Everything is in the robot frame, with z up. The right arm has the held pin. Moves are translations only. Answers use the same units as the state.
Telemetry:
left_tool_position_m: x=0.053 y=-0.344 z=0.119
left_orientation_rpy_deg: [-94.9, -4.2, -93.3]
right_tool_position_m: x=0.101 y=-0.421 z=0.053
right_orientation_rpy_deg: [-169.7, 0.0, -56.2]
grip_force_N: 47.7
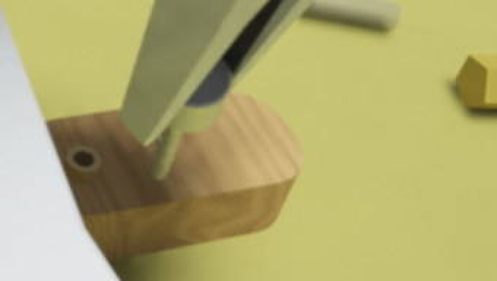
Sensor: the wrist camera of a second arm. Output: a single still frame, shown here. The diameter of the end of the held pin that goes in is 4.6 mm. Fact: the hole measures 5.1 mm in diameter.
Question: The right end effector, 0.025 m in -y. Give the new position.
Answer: x=0.101 y=-0.446 z=0.053

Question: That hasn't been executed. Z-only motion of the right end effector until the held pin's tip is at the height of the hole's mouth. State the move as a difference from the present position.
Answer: x=0.000 y=0.000 z=-0.002
